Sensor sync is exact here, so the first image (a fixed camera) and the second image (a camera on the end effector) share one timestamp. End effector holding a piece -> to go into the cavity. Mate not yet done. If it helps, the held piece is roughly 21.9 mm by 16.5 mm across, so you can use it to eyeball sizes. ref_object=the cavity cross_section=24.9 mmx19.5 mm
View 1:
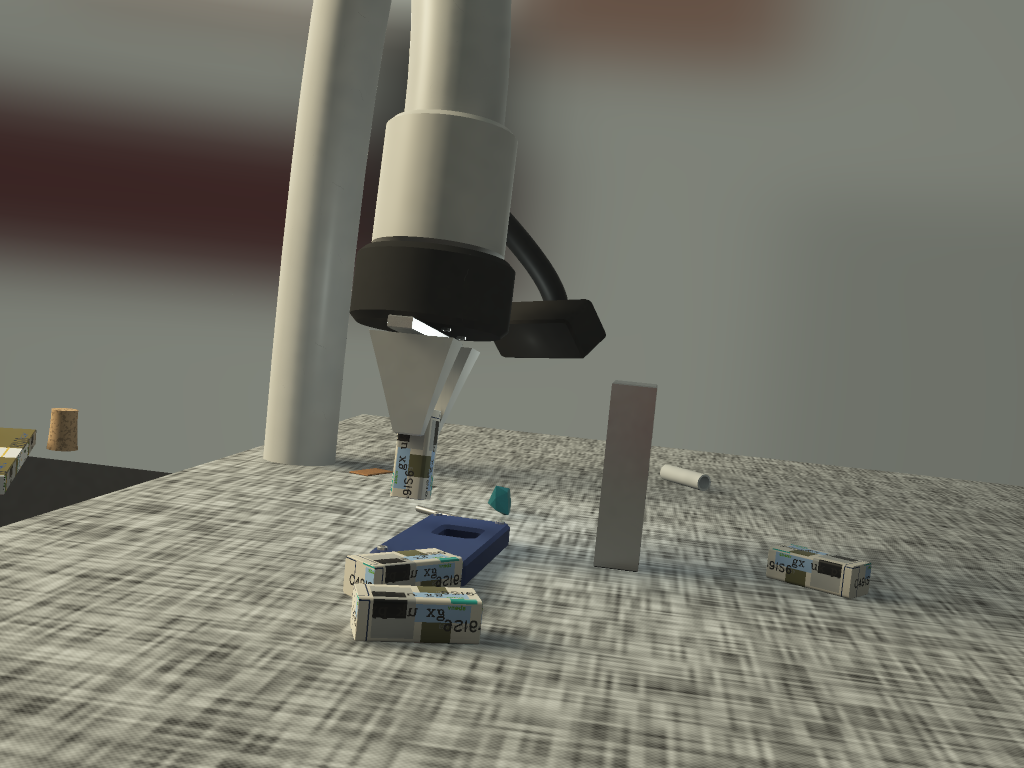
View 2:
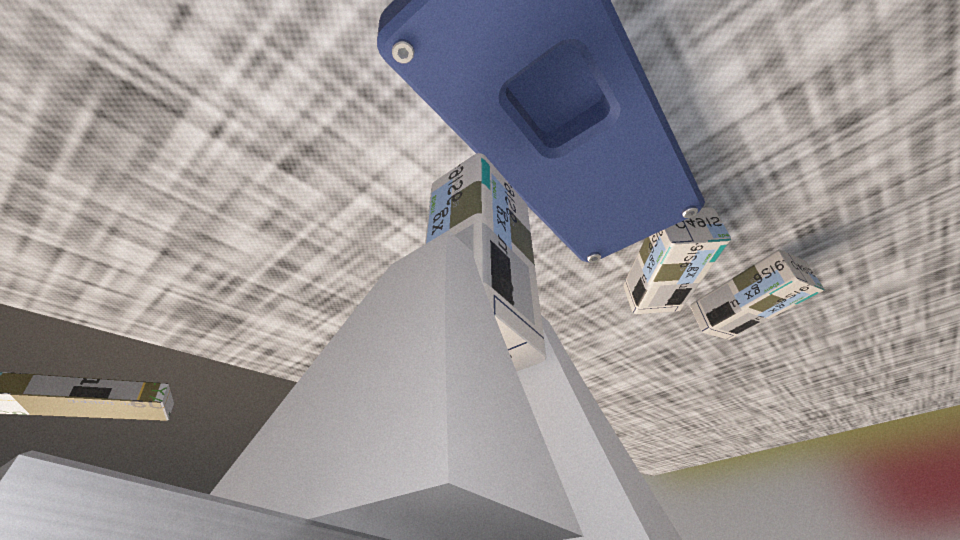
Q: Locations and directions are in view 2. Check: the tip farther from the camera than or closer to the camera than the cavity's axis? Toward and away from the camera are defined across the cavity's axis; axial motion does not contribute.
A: Farther
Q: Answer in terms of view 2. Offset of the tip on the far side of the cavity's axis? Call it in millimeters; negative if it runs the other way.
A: 10.0
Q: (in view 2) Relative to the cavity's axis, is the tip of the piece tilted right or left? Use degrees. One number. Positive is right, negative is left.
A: 3
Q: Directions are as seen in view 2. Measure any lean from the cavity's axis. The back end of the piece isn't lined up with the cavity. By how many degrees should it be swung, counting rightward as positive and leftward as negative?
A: +3°
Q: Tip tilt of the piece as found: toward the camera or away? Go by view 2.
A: As found, the tip is tilted 7° away from the camera.
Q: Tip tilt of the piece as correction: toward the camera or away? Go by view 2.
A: As correction, the tip should be tilted 7° toward the camera.
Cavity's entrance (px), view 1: (458, 531)
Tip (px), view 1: (410, 497)
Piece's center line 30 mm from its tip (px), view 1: (417, 439)
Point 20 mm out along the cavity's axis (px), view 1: (462, 492)
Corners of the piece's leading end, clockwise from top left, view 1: (389, 496), (401, 495), (431, 499), (420, 500)
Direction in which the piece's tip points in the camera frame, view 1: [-0.12, 0.99, -0.06]
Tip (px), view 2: (480, 196)
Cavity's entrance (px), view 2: (561, 105)
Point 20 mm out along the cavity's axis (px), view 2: (578, 156)
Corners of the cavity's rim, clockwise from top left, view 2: (501, 94), (572, 41), (616, 116), (551, 156)
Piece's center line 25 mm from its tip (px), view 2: (481, 266)
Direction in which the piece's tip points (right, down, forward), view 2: [0.00, -0.73, 0.68]
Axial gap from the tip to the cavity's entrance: 13.9 mm
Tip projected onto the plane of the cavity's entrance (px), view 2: (476, 161)
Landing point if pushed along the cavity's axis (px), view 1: (408, 524)
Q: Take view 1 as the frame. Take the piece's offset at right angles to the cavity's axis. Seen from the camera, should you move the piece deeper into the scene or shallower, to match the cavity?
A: Shallower
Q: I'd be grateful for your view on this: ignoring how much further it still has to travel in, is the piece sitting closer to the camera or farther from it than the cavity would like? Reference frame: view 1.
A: farther
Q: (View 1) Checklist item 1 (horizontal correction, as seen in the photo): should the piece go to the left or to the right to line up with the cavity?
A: Right
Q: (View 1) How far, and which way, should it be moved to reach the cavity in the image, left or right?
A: 25.9 mm right
